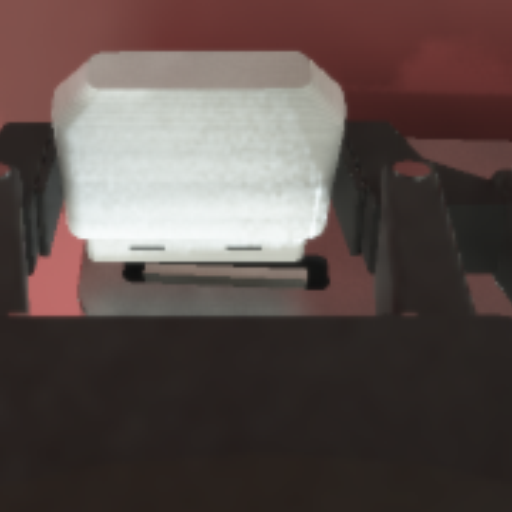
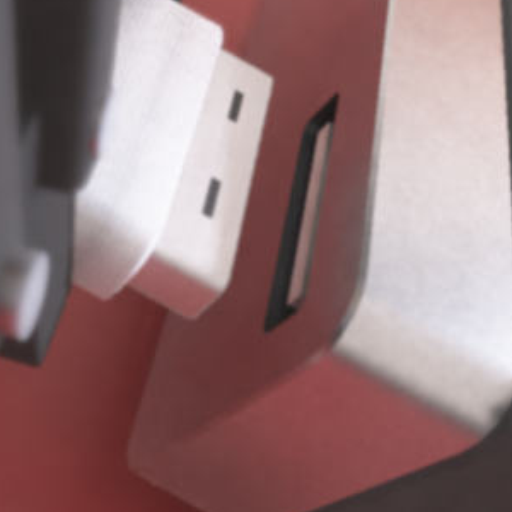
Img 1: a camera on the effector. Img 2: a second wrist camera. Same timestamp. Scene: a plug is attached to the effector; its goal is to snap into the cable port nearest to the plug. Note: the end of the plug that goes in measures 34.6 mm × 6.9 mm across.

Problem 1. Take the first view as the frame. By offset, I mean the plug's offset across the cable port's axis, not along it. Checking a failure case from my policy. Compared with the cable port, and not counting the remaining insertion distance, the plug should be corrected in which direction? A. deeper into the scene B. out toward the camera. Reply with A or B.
A
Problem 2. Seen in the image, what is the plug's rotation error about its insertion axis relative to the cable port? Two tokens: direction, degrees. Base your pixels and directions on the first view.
anticlockwise 3
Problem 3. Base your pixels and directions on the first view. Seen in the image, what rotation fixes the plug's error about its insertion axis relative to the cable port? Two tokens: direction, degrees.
clockwise 3
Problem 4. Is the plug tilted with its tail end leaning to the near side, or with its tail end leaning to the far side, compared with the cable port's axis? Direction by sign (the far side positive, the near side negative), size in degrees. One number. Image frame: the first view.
0
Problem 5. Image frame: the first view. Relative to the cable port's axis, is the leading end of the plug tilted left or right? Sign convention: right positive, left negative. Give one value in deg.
0
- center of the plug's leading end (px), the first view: [195, 244]
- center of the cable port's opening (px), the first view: [225, 268]
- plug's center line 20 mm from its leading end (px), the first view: [196, 162]
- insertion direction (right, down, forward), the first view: [0.02, 0.69, 0.73]
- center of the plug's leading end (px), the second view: [236, 186]
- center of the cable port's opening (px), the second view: [304, 201]
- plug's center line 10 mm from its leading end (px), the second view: [153, 140]
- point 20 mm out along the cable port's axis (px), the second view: [147, 113]
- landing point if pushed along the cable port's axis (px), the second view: [308, 226]
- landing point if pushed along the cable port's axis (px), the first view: [194, 275]
